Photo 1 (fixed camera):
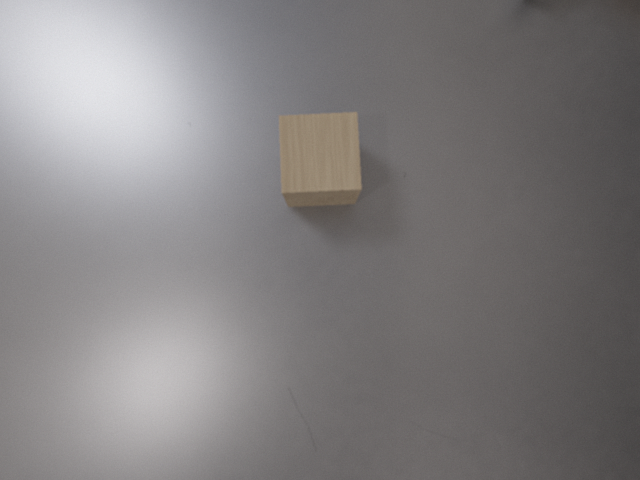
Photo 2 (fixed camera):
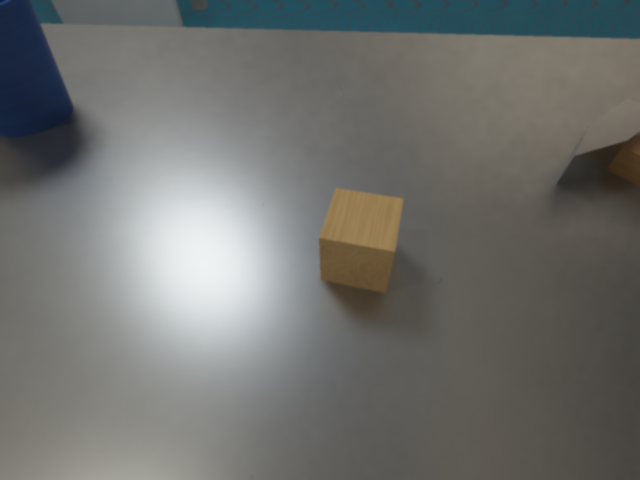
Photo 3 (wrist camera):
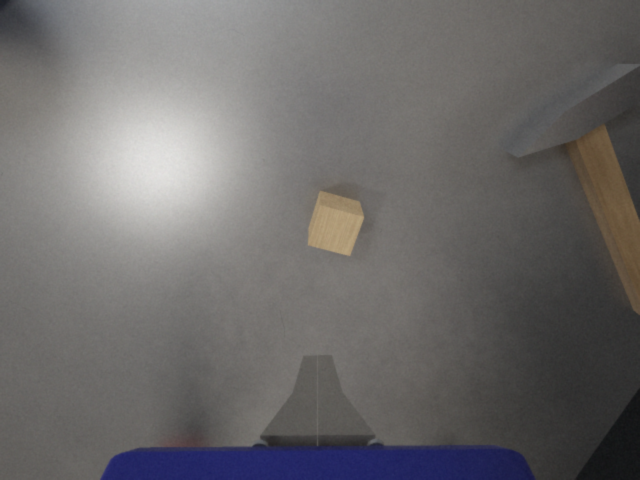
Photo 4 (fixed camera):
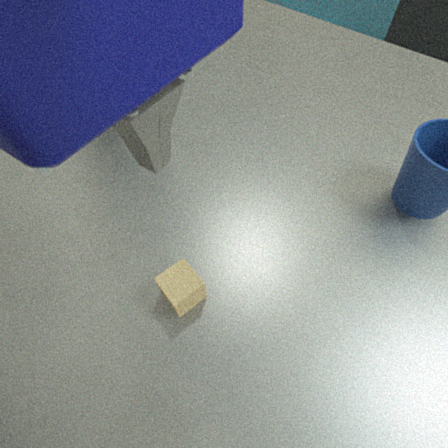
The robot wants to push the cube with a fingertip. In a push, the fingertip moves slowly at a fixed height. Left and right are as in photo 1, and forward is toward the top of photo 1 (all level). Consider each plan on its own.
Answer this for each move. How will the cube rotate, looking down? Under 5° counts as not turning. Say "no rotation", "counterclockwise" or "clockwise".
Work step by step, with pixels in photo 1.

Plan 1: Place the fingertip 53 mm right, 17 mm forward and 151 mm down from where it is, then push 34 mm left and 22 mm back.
Center of mass: [319, 163]
Path: [407, 140] to [334, 187]
Looking along the push, its line passes 14 mm left of the center of mass.
Pushing on the left turns it clockwise.
Answer: clockwise

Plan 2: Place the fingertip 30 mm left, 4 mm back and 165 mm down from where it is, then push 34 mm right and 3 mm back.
Center of mass: [319, 163]
Path: [234, 192] to [303, 199]
Looking along the push, its line passes 16 mm right of the center of mass.
Pushing on the right turns it counterclockwise.
Answer: counterclockwise

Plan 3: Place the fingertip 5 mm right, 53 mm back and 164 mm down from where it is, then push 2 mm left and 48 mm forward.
Center of mass: [319, 163]
Path: [304, 291] to [300, 192]
Looking along the push, its line passes 10 mm left of the center of mass.
Pushing on the left turns it clockwise.
Answer: clockwise
